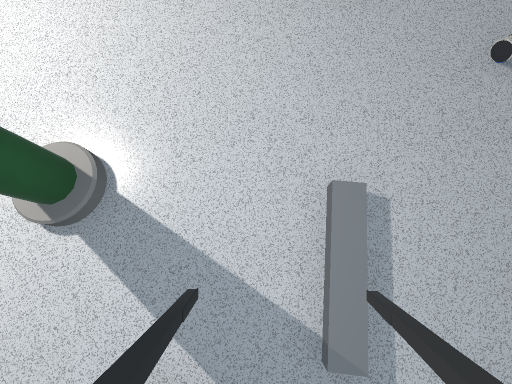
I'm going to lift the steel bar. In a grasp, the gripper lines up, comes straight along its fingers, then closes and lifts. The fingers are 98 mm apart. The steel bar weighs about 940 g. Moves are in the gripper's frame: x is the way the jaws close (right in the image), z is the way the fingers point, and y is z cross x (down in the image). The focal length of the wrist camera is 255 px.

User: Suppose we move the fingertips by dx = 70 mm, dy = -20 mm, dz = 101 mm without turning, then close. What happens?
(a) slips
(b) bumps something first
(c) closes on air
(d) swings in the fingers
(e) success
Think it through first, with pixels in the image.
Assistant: Open fingertips: (296, 231) and (398, 232)
Their height above the table: 11 mm
Way in: clear.
The fingers overlap it by 12 mm from their tips.
Width at the pads: 33 mm
Once gripped, the pads press on it about 5° from head-on.
Weight: about 940 g
Center of mass: (345, 268)
That's more twist than the pads can resist.
Answer: d

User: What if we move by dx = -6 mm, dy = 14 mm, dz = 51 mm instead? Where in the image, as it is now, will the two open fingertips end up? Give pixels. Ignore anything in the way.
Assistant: (207, 285) and (332, 286)

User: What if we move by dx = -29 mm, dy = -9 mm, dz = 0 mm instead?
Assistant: (149, 276) and (315, 278)

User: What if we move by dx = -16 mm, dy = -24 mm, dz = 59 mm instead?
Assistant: (197, 235) and (316, 236)

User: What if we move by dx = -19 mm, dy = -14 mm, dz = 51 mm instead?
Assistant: (190, 249) and (315, 250)

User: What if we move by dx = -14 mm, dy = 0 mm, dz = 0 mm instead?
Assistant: (174, 292) and (341, 294)

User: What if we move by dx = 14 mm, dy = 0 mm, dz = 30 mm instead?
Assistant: (228, 276) and (369, 277)

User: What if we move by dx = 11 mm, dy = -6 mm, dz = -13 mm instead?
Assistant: (213, 291) and (397, 293)

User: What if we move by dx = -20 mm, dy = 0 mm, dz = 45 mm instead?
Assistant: (187, 269) and (315, 270)
